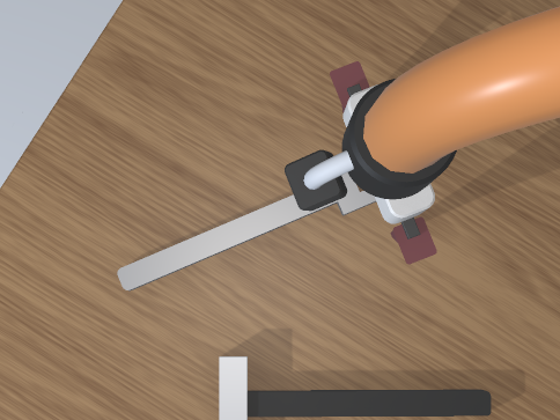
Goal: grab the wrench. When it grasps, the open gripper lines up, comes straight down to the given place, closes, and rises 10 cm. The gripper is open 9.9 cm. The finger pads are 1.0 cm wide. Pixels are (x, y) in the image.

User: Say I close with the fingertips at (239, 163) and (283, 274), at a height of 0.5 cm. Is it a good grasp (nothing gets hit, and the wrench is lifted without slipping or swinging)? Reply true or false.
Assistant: true
